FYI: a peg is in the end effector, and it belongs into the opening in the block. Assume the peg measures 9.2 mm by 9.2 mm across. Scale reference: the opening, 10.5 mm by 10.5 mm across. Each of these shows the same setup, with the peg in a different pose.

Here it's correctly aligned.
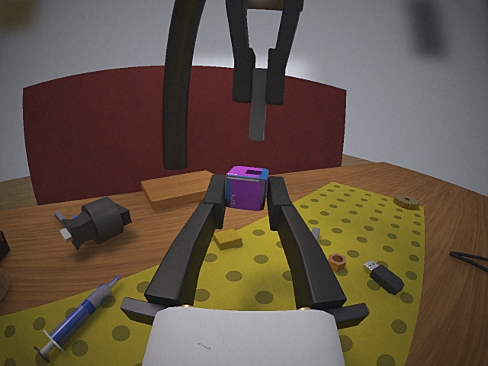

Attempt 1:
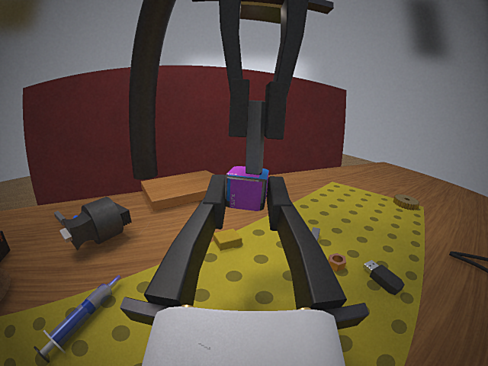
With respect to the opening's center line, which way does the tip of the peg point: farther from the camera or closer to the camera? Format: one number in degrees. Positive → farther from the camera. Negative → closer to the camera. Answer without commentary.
+1.7
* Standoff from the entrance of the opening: 0.4 mm

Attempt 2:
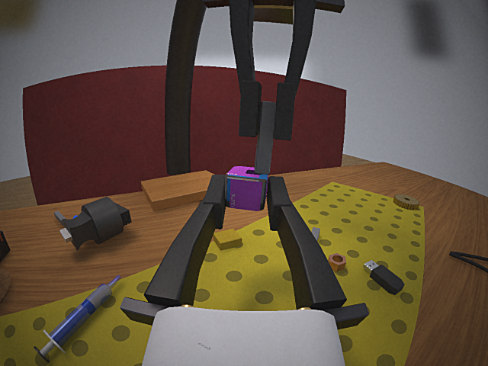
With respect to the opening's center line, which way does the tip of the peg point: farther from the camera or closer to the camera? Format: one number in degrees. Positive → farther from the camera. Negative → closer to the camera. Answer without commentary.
-1.0
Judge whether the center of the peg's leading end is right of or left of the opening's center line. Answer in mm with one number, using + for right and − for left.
+4.9
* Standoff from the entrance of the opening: 0.3 mm

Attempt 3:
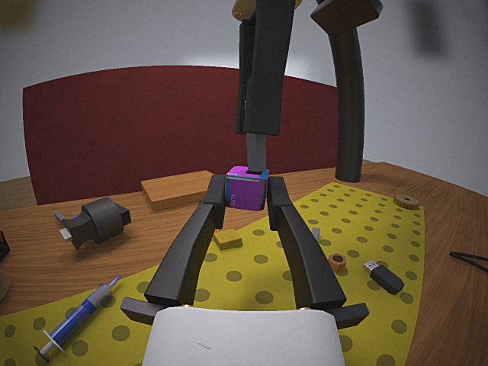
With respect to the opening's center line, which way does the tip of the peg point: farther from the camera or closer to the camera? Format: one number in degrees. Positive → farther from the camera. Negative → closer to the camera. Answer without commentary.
-5.6
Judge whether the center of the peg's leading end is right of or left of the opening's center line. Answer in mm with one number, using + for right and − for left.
+2.0
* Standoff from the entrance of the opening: 1.3 mm

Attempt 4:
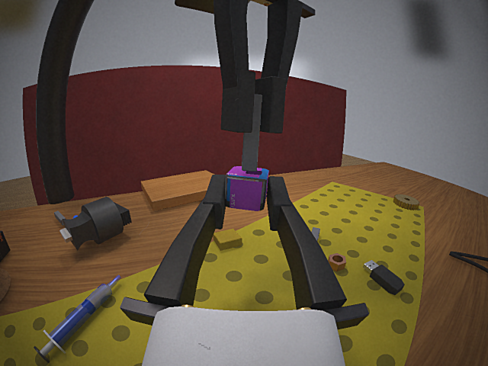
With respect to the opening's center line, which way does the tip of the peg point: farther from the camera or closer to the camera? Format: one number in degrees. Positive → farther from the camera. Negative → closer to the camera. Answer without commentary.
-0.2
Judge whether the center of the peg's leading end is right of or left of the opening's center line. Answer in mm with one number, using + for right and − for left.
-3.3
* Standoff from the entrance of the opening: 3.5 mm

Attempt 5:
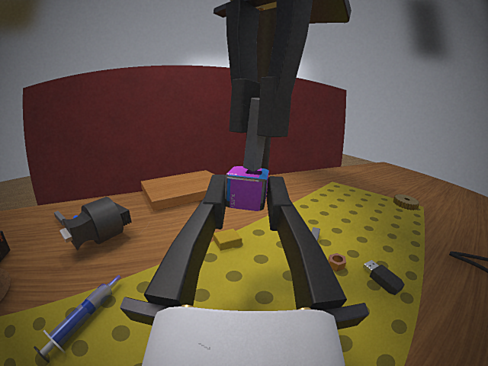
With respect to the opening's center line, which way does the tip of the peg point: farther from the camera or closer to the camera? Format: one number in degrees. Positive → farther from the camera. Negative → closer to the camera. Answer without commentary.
+8.6
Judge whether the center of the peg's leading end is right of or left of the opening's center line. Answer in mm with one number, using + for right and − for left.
-1.5
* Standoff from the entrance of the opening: 2.2 mm

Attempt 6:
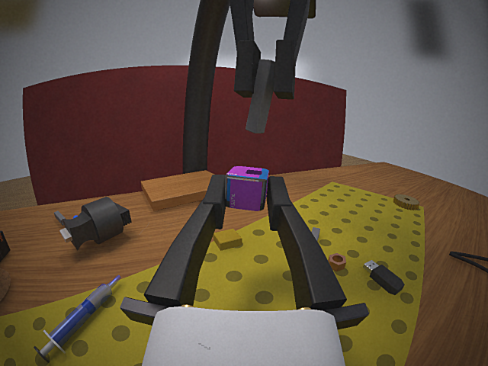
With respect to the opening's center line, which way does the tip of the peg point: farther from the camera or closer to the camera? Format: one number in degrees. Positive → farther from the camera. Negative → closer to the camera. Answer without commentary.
+8.3
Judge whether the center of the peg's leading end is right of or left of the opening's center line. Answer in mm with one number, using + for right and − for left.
-1.4
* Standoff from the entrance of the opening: 26.6 mm

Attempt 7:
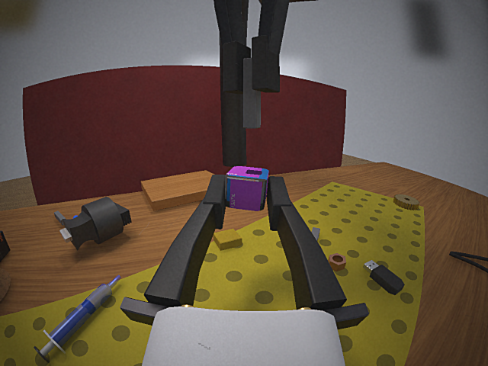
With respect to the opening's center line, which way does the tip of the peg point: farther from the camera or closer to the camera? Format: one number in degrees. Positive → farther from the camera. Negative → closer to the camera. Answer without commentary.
+0.1
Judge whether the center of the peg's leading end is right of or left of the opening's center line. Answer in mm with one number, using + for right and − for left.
-3.3
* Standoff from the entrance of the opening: 28.5 mm
